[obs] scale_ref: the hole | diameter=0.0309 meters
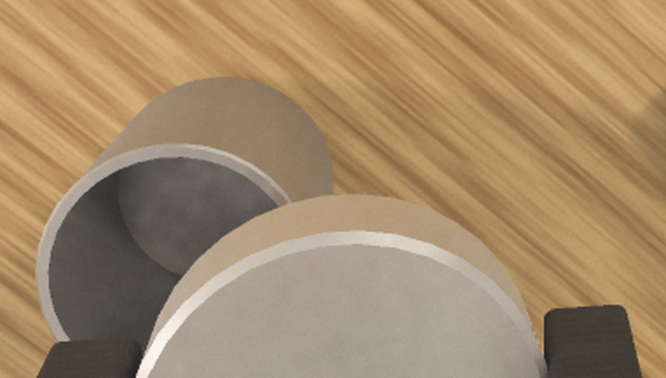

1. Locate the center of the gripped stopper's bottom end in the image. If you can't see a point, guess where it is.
[345, 293]
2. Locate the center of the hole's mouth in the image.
[176, 274]
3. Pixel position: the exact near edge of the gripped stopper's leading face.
[372, 211]
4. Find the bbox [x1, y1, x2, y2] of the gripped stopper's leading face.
[254, 208, 433, 377]
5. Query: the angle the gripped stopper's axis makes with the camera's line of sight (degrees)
22°
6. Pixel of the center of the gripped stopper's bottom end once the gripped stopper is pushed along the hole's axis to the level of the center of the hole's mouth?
[346, 288]
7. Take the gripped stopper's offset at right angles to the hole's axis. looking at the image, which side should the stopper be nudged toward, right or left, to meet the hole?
left
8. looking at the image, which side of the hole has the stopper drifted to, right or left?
right
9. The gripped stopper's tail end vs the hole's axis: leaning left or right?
right
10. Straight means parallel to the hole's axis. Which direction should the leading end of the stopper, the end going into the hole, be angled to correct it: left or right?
right
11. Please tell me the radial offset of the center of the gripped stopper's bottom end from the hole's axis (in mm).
21.4 mm
